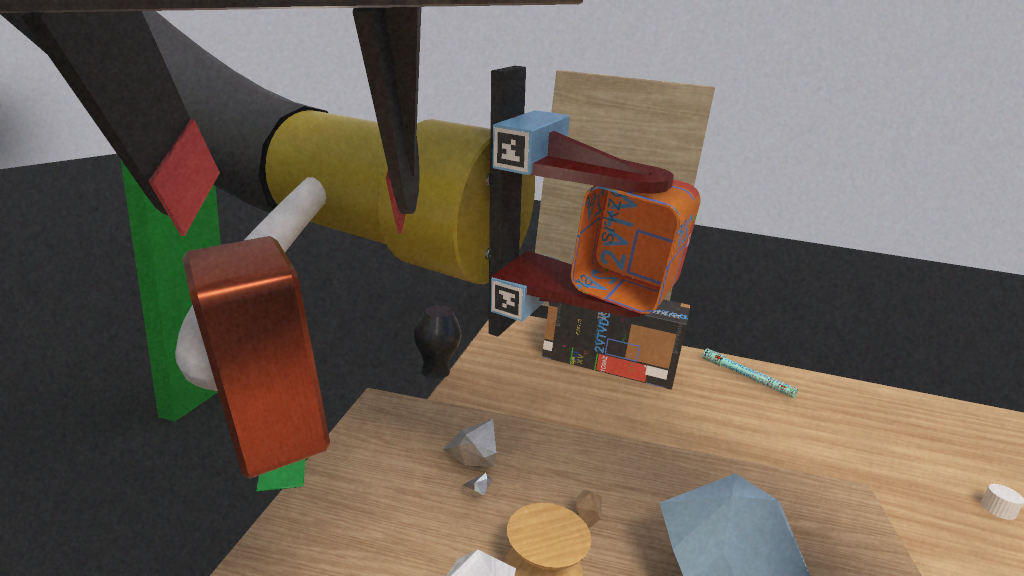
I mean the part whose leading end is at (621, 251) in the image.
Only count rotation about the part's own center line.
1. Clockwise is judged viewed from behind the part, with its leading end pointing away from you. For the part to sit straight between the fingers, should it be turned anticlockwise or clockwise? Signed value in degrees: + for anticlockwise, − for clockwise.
-5
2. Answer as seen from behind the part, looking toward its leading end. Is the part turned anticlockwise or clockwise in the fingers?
Anticlockwise
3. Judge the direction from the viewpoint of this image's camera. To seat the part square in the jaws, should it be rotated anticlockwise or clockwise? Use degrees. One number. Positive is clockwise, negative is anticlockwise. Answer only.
-5
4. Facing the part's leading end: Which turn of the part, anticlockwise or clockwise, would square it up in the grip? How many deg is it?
Anticlockwise, 5°
